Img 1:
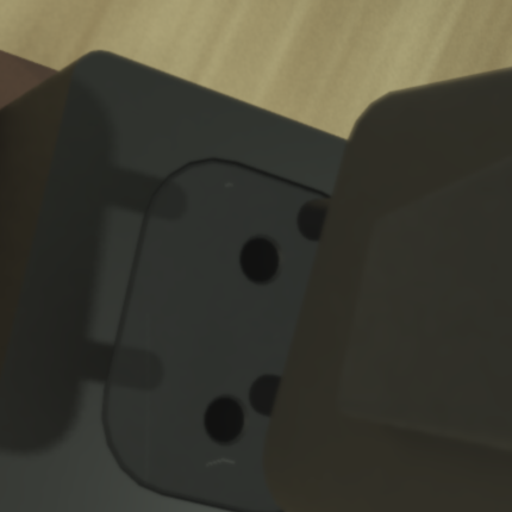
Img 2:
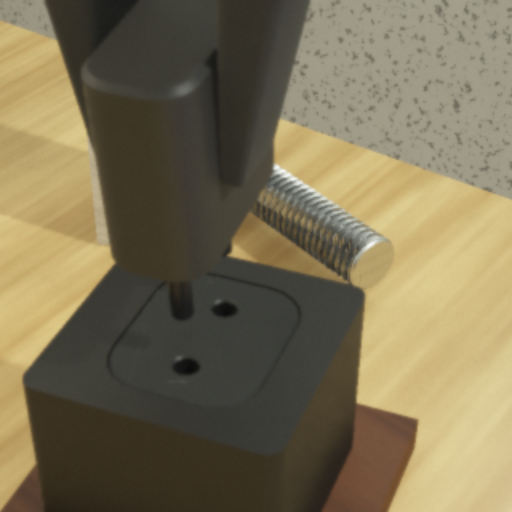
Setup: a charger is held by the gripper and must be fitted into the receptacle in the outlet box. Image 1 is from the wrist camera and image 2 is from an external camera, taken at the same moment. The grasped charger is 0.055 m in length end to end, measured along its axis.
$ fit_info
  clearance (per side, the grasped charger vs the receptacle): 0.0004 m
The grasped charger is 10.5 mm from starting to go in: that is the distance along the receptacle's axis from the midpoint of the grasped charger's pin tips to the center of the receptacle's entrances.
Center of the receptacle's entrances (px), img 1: [244, 339]
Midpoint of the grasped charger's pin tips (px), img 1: [288, 307]
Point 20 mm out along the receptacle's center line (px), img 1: [351, 336]
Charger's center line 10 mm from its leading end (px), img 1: [343, 312]
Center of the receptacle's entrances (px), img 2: [206, 335]
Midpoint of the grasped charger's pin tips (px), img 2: [202, 282]
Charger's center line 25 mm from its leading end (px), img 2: [192, 176]
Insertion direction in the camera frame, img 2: [0.01, 0.75, 0.66]
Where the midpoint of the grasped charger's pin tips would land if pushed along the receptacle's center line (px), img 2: [203, 325]
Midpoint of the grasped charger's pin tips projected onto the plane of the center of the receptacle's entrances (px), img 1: [236, 311]
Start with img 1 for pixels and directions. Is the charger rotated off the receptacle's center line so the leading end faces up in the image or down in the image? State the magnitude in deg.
5 deg up
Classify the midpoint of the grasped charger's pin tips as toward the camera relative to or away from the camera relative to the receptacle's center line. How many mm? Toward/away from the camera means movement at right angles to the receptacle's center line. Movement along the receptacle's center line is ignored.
0.8 mm toward
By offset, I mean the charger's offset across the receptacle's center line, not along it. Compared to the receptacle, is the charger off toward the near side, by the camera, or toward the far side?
Toward the near side, 0.8 mm.
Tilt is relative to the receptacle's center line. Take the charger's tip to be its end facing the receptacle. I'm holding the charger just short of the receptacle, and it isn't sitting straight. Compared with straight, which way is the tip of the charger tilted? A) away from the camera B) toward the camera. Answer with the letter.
A
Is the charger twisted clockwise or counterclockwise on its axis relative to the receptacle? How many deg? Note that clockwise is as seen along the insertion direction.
0 deg
